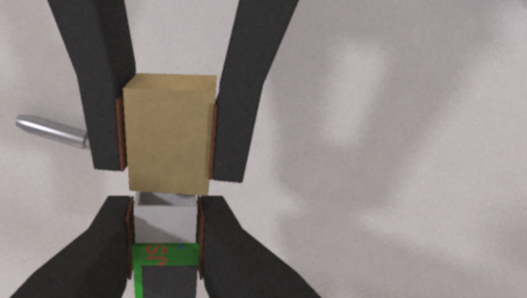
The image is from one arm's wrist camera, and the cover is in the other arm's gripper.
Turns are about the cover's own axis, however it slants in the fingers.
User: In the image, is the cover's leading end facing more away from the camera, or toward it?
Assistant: away

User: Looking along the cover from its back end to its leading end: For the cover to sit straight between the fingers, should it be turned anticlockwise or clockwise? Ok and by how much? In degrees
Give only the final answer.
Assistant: clockwise, 4°
